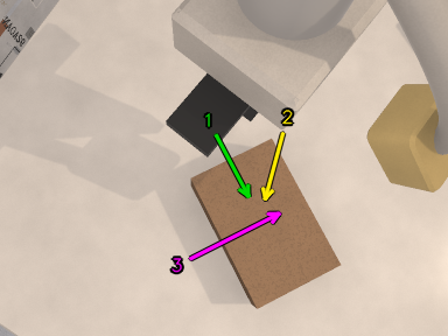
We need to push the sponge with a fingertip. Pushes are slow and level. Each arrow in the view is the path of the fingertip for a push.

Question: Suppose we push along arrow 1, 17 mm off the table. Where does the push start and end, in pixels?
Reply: From (216, 135) to (248, 195)

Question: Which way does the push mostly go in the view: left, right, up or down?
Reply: down

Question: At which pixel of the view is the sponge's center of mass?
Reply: (261, 222)

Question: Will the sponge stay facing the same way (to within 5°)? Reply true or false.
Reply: true
